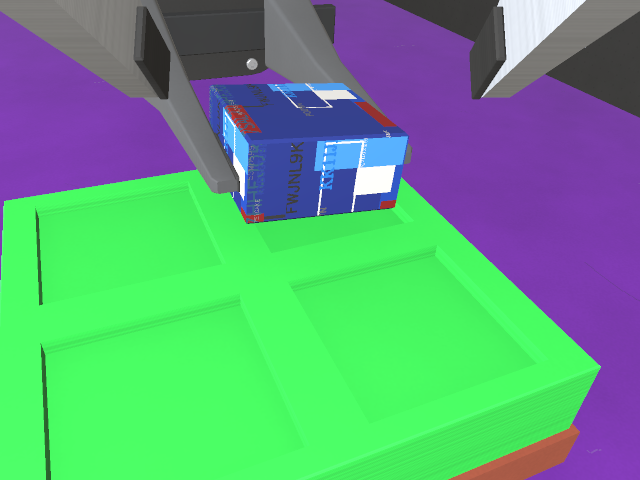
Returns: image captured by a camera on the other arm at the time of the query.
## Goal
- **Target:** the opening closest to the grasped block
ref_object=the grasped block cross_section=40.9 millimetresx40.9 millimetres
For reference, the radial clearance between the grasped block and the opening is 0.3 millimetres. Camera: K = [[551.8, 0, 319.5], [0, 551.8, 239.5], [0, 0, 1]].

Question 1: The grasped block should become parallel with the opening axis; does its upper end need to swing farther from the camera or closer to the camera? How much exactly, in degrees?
closer, 4 degrees

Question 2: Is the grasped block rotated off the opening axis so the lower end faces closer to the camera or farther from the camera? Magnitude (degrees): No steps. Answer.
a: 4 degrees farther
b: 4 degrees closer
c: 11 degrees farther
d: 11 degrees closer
b

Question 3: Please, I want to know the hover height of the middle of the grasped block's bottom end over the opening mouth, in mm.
5 mm

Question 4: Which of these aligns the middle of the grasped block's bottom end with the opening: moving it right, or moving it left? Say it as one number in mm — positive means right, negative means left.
5

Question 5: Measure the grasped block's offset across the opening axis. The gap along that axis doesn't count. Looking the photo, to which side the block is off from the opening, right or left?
Left

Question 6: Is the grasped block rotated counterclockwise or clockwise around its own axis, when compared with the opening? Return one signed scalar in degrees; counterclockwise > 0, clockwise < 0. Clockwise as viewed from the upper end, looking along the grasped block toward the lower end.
-2

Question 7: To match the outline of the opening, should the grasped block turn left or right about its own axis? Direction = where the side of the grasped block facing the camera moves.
right

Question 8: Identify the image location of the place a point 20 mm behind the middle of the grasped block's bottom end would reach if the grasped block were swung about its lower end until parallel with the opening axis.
(298, 114)

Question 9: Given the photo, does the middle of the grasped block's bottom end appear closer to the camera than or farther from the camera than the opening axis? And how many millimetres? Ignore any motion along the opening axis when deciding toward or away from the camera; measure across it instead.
closer, 1 mm

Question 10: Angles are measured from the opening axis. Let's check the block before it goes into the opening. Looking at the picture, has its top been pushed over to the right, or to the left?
Right

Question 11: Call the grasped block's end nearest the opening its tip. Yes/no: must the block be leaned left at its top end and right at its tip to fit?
yes

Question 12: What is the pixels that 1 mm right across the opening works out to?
3.5

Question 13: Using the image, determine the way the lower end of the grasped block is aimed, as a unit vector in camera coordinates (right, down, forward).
[-0.11, 0.84, 0.53]

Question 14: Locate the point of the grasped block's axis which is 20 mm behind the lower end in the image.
(303, 113)

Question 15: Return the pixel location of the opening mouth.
(315, 196)

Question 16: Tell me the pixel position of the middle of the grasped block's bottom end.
(297, 181)

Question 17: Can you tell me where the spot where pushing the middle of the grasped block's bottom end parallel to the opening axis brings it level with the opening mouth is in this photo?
(296, 197)
